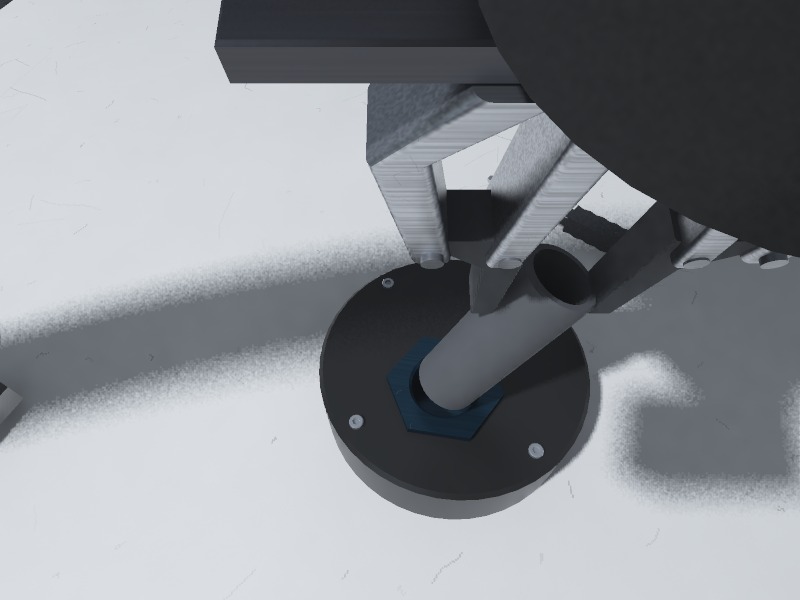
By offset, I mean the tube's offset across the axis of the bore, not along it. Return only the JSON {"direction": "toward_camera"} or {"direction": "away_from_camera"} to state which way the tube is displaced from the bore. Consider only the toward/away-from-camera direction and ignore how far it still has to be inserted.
{"direction": "toward_camera"}

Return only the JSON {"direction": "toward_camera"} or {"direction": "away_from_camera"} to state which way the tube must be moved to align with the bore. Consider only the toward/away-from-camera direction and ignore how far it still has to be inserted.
{"direction": "away_from_camera"}

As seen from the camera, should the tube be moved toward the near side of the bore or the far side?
far

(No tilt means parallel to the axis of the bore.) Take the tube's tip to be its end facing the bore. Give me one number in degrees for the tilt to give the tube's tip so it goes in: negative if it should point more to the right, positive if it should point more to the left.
-22°

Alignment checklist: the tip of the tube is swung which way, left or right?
left

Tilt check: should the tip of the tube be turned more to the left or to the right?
right

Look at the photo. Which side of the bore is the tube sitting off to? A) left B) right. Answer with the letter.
B

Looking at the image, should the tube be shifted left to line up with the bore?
Yes

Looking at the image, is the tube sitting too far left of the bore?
No
